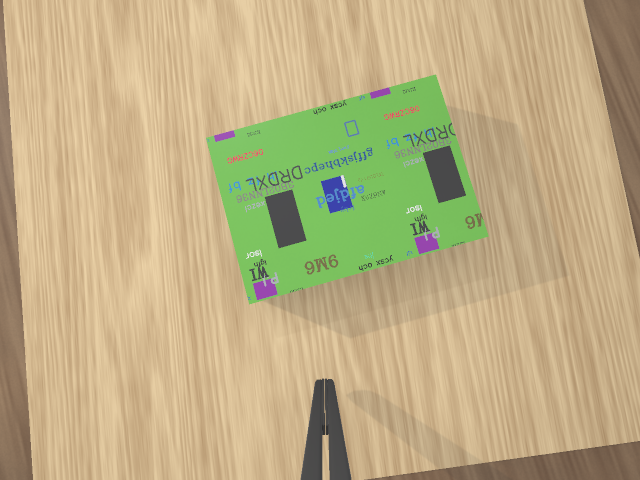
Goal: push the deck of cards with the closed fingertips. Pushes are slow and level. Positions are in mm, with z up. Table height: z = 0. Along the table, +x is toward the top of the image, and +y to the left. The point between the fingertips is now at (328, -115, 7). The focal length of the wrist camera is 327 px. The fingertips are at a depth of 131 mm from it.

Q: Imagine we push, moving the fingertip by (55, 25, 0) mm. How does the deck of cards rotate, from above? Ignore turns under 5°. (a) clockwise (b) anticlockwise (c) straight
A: a
